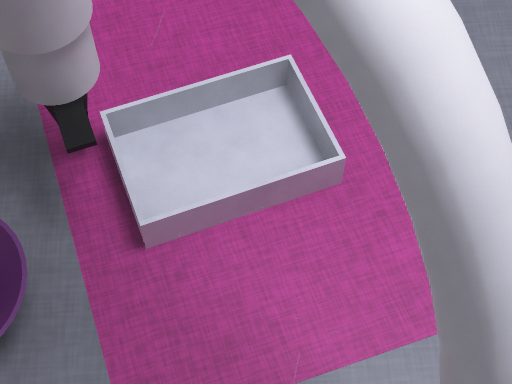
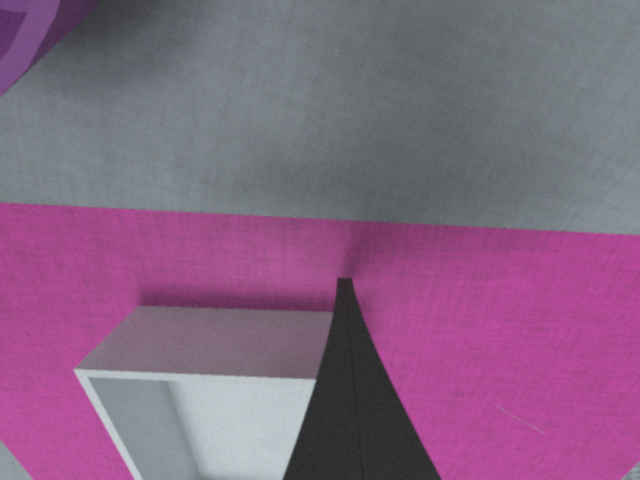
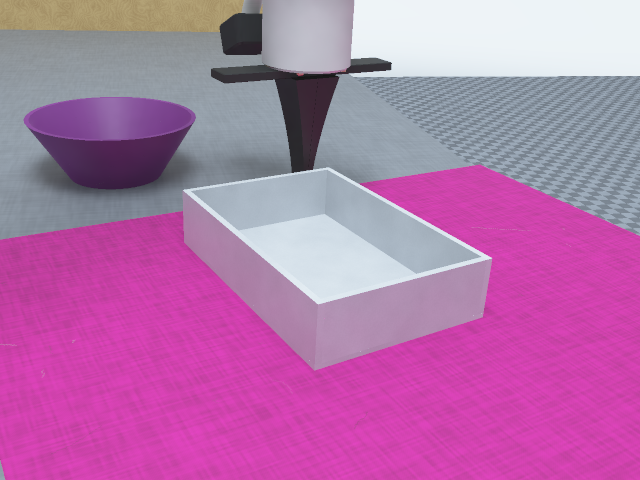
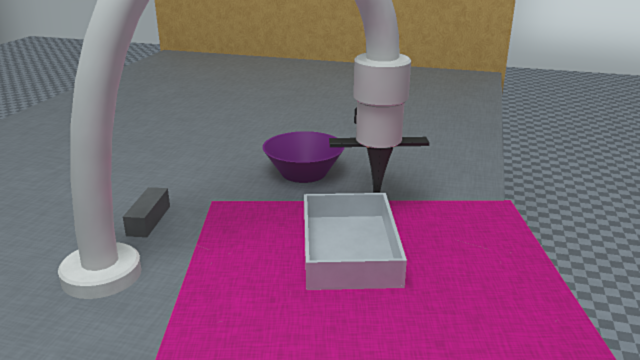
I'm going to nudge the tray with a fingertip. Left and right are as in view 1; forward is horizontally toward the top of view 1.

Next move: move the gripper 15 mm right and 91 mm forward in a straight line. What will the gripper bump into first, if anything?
Nothing
